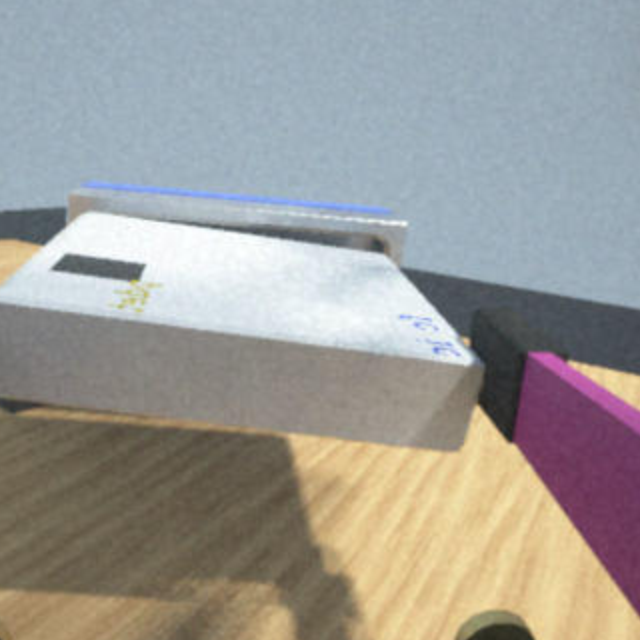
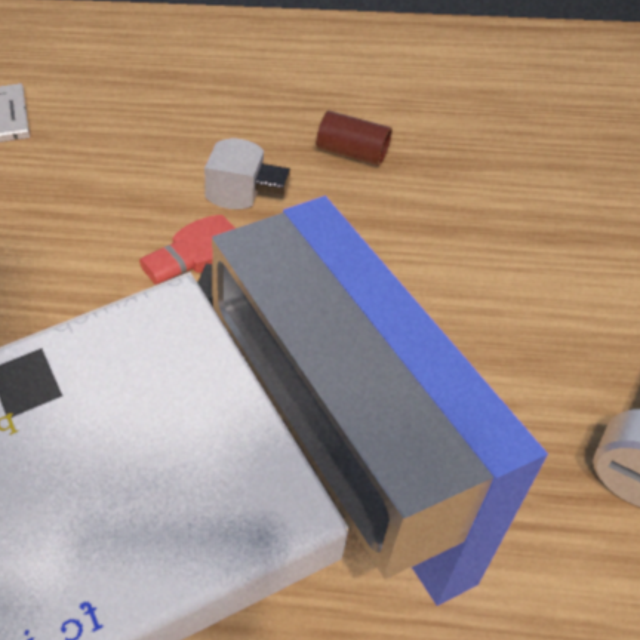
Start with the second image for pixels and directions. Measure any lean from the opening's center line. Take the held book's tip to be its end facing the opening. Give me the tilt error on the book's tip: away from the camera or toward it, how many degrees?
Toward the camera, 3°
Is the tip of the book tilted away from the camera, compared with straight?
No
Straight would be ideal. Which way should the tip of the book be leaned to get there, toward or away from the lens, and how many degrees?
Away from the lens, 3°
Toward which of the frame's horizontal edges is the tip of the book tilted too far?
Toward the top edge
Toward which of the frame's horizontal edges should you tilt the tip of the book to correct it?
Toward the bottom edge
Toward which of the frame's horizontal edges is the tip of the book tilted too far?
Toward the top edge
